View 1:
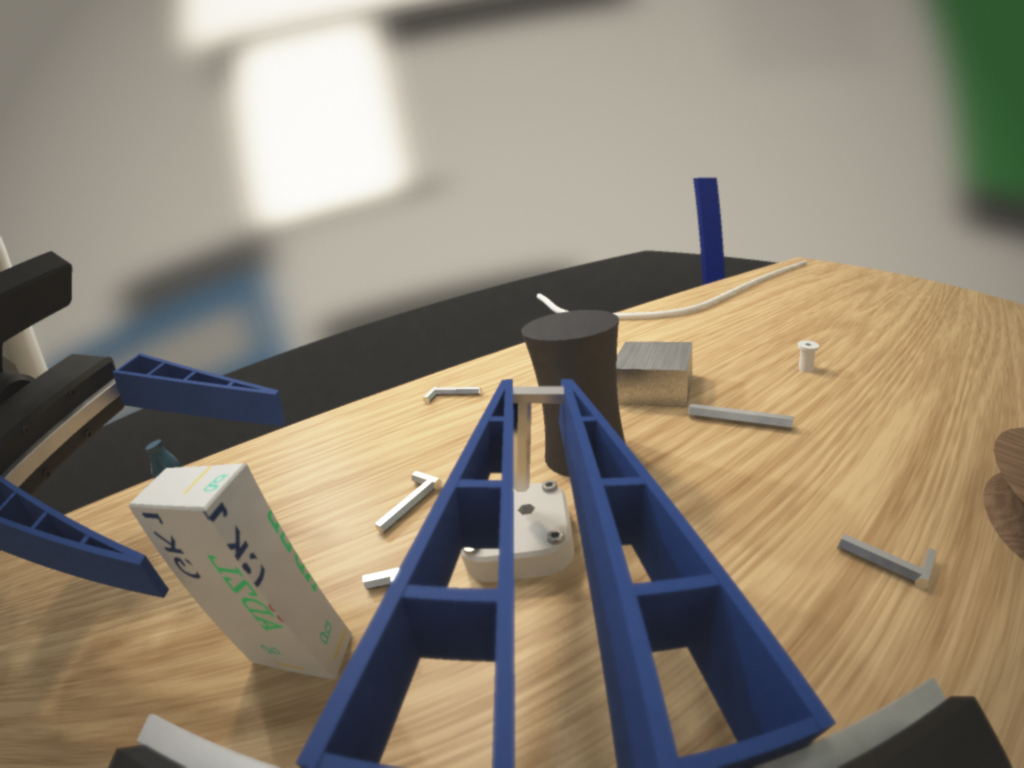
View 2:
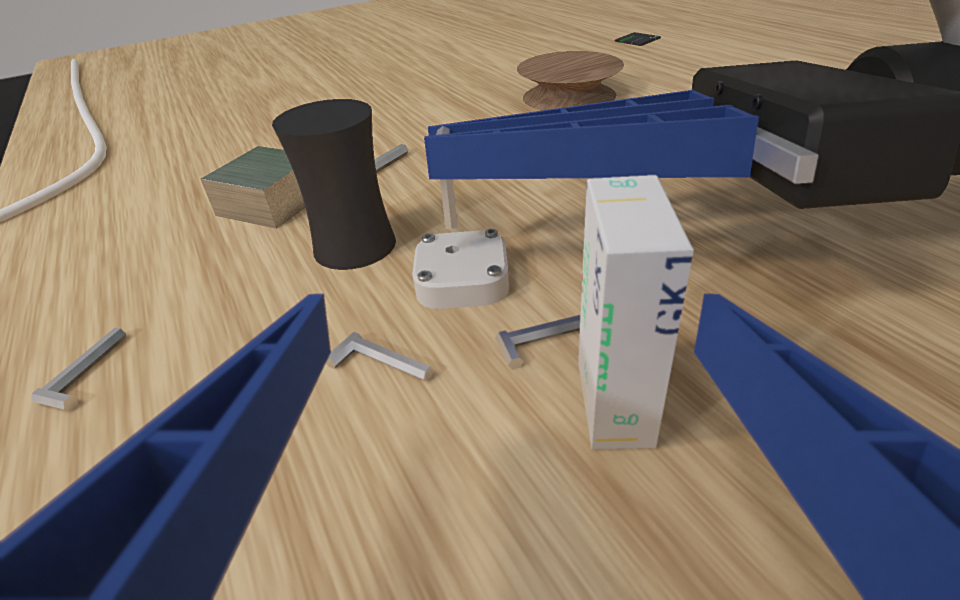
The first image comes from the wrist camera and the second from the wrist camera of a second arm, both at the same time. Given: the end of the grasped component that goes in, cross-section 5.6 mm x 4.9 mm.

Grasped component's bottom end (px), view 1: (521, 488)
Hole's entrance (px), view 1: (526, 509)
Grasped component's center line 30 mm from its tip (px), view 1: (522, 409)
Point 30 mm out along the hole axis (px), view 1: (511, 438)
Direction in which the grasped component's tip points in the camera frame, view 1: [0.00, 0.92, 0.40]
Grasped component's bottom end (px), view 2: (451, 227)
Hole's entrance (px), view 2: (452, 249)
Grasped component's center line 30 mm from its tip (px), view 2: (443, 153)
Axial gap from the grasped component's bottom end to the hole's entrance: 10.5 mm
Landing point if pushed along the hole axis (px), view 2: (454, 249)
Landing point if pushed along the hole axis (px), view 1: (526, 511)

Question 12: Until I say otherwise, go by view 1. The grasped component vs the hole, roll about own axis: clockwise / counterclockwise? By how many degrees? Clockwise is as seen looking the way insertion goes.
0 deg

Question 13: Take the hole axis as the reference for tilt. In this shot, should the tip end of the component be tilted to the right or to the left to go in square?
It should be tilted to the right.

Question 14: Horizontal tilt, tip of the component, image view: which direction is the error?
Left

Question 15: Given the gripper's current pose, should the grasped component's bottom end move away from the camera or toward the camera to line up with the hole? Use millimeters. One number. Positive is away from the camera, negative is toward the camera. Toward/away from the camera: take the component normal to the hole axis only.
0.9

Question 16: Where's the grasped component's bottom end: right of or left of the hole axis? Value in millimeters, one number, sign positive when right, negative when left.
-0.2
